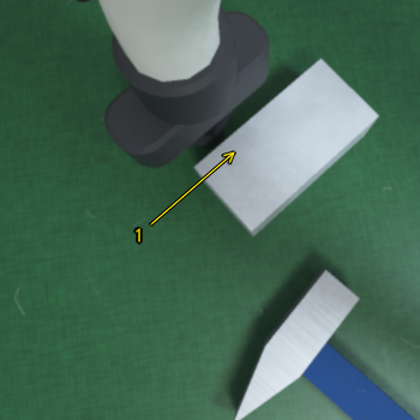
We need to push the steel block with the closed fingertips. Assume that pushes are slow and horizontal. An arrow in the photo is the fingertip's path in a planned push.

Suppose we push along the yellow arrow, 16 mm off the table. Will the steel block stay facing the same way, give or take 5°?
No
